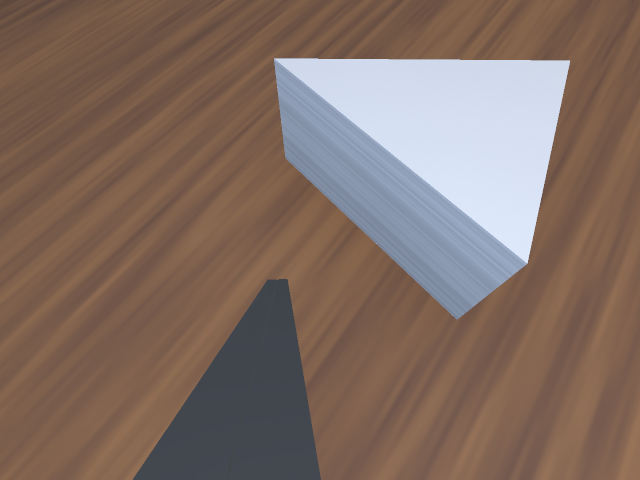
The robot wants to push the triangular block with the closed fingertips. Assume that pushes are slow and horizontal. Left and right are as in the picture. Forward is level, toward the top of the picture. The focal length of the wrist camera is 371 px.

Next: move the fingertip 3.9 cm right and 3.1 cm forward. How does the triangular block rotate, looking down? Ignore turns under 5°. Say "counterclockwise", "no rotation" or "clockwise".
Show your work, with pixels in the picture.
The push goes from (279, 295) to (410, 199).
In the picture, it goes mostly right.
The center of mass is at (428, 166). Projected to the push's height, it's at (418, 188).
The push's line passes through the center of mass.
Pushing right, through the center of mass, slides it with almost no turn.
Answer: no rotation
